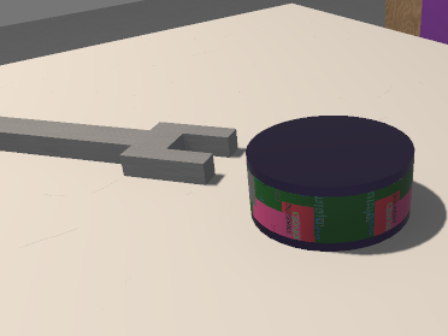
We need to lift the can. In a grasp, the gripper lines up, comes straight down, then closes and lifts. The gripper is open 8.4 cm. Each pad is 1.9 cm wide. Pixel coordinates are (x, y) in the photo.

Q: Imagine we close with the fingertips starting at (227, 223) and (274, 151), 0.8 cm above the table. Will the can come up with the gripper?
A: No
